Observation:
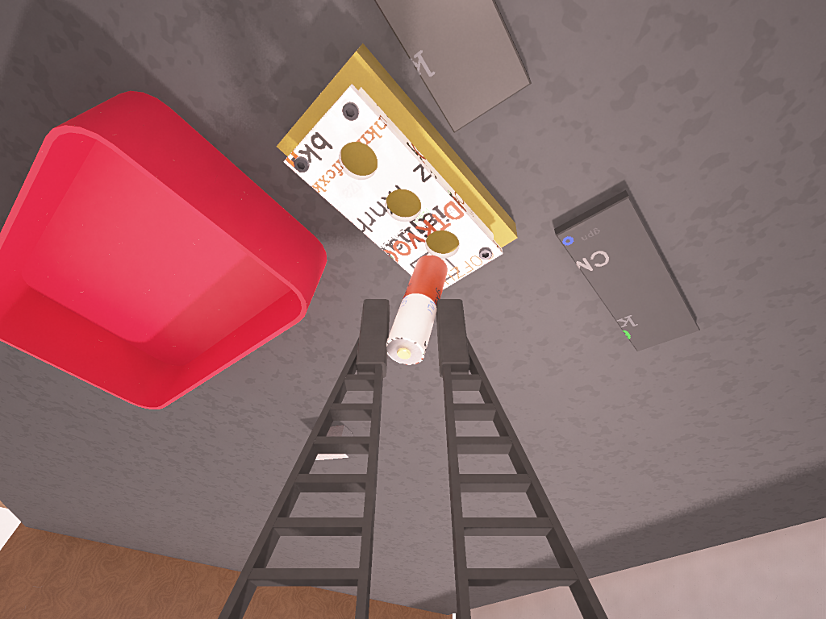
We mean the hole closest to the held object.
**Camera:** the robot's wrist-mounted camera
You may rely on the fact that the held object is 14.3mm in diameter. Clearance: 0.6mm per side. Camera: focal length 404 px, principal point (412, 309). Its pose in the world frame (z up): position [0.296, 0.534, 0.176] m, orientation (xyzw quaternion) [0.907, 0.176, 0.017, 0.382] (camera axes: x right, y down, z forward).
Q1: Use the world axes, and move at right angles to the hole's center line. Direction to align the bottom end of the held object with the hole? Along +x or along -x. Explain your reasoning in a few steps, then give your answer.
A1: Move right ≈ 3.5 mm, along [0.95, 0.30, 0.00]
Move farther from the camera ≈ -5.5 mm, along [0.30, -0.95, 0.00]
x: 3.5 × 0.95 + -5.5 × 0.3 = 1.7 mm
Answer: +x
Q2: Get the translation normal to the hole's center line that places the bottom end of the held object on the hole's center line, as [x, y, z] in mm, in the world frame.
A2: [1.7, 6.3, 0.0]
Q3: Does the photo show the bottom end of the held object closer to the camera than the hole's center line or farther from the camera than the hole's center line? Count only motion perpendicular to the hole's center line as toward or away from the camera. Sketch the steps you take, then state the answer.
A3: Tip at (431, 267), hole at (442, 244)
Gap along the axis ≈ 10.2 mm
Pushed straight in, it lands at (433, 253)
Its miss has a component of 10.0 px farther from the camera
Scale that way ≈ 1.81 px/mm
Offset = 10.0 / 1.81 = 5.5 mm
Answer: farther
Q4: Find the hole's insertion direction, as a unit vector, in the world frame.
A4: [0.00, 0.00, -1.00]
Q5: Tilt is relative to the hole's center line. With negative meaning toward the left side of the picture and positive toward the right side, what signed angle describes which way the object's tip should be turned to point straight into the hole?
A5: -7°
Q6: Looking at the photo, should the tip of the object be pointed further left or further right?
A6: It should be pointed further left.
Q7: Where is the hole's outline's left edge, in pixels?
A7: (425, 243)
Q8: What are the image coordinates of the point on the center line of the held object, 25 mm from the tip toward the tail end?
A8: (419, 305)
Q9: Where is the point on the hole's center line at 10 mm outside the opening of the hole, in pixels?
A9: (441, 258)
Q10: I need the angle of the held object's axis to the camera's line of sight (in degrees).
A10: 38
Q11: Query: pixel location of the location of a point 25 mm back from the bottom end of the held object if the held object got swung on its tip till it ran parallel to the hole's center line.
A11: (427, 307)
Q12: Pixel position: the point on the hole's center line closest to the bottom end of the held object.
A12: (441, 258)
